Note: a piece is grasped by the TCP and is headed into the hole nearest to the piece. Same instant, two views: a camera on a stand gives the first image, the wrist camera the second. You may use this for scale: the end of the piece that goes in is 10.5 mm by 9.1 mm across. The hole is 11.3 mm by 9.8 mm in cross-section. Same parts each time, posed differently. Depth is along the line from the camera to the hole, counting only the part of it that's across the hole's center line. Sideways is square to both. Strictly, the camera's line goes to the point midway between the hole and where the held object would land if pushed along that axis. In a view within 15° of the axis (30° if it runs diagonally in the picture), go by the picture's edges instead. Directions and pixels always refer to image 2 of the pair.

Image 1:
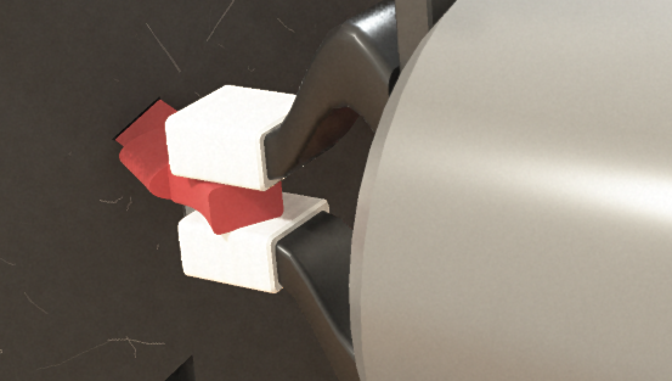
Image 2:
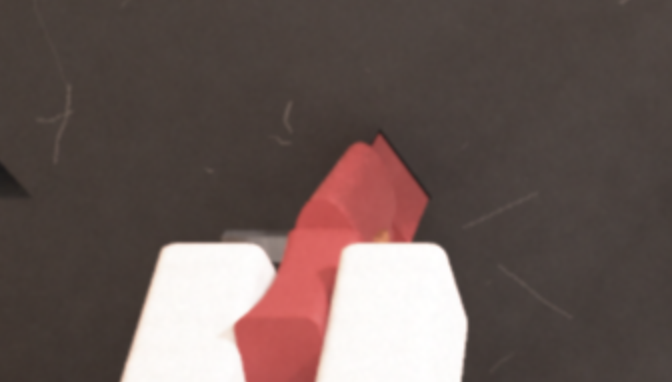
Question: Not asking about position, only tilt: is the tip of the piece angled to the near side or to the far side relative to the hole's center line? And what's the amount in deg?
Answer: 0 degrees
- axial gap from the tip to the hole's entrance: 0 mm

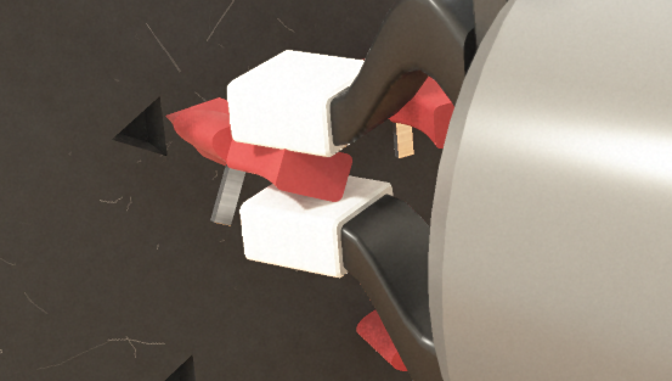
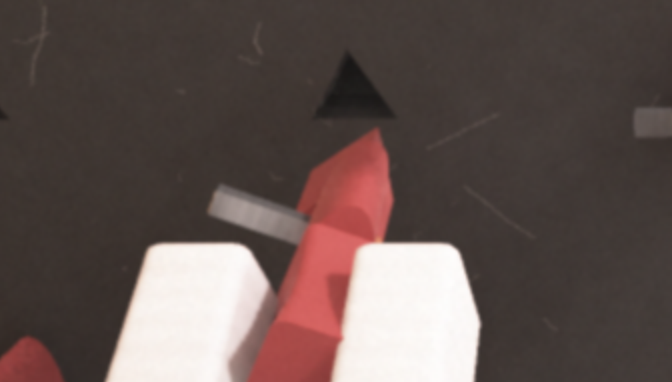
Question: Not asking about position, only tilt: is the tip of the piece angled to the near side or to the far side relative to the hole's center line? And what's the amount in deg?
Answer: near side, 1 degree
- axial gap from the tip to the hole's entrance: 9 mm
